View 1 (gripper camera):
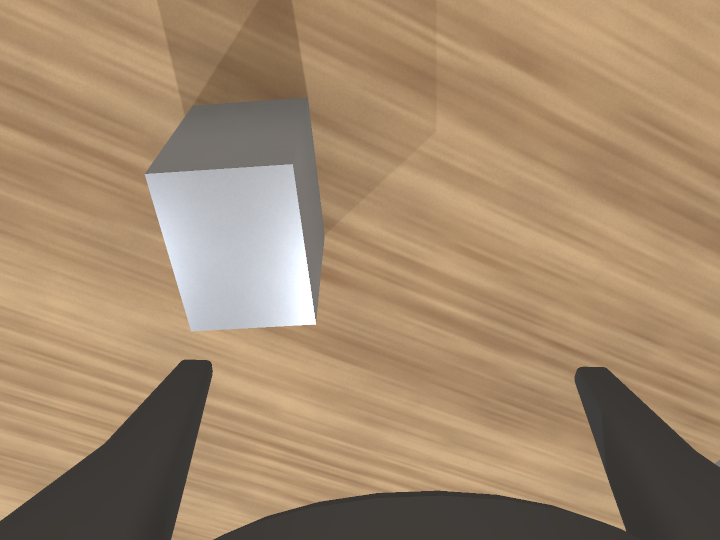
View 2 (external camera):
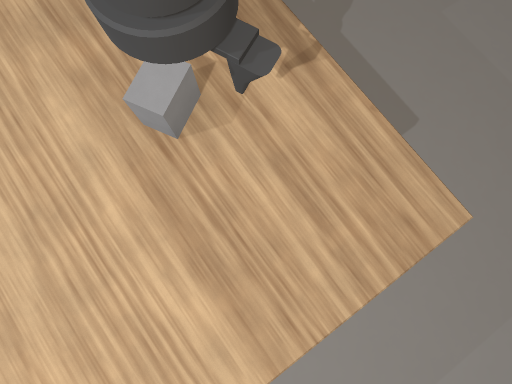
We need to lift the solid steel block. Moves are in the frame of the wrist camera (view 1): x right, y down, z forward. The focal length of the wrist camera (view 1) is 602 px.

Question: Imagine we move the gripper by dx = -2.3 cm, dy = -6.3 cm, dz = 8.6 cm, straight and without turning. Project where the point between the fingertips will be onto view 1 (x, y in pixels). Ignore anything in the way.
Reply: (319, 162)

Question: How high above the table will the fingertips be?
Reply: 0.8 cm

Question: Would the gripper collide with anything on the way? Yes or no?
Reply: Yes
